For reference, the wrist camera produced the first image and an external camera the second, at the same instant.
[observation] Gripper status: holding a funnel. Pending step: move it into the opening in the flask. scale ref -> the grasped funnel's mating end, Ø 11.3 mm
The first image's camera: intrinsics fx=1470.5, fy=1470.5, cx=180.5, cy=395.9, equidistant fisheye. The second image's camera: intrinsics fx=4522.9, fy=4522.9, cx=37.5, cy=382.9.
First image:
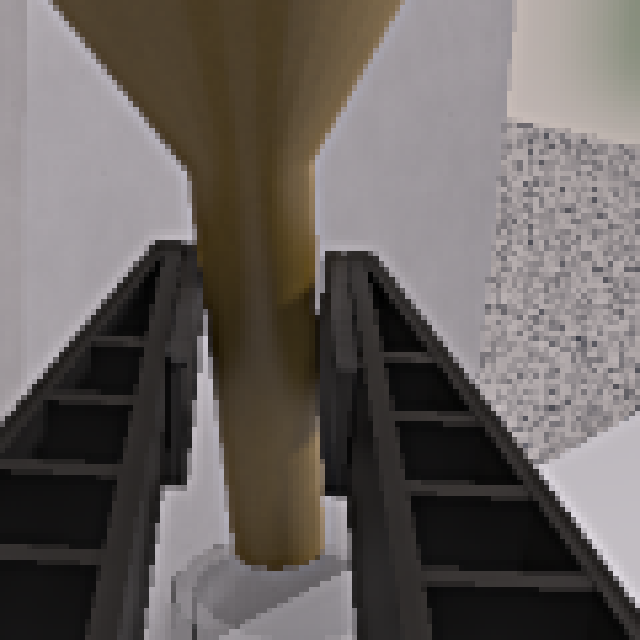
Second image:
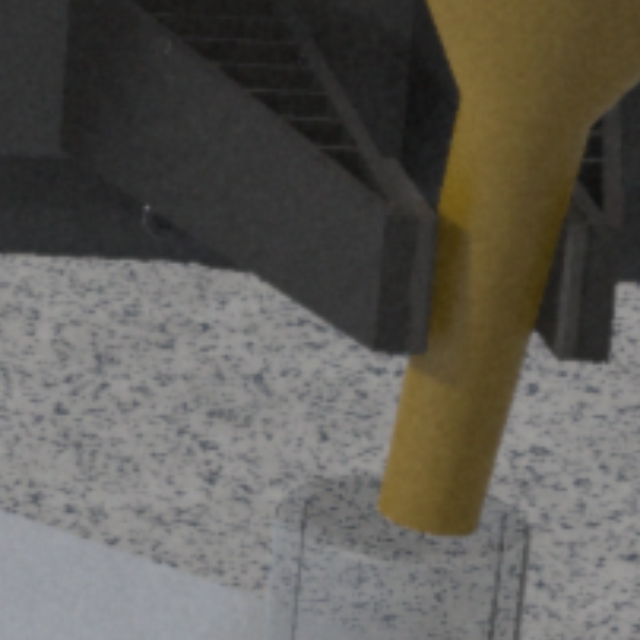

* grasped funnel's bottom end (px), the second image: [427, 516]
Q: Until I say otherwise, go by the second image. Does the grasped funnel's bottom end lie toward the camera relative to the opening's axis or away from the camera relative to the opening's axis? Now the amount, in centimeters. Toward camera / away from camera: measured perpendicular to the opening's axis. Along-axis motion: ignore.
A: toward, 0.47 cm
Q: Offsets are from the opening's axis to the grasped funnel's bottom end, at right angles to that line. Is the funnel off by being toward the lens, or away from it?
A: Toward the lens, 4.7 mm.
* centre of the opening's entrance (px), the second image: [403, 517]
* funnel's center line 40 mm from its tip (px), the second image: [532, 85]
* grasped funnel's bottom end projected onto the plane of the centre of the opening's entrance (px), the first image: [277, 566]
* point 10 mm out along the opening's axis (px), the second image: [414, 412]
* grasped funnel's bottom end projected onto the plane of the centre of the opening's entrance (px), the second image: [424, 538]
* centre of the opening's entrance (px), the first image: [289, 591]
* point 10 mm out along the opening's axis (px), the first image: [297, 497]
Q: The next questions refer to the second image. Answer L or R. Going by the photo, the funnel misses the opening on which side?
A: R
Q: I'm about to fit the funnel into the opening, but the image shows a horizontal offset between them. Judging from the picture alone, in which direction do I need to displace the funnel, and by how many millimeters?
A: Left, 2.0 mm.
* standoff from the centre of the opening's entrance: 0.20 cm
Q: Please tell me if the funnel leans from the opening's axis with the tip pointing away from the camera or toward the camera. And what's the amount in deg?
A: toward, 1 degree
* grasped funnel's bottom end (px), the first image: [278, 547]
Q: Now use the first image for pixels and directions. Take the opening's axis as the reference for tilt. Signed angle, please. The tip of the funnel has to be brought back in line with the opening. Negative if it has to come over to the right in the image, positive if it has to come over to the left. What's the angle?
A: 7°
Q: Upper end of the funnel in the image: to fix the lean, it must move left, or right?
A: right
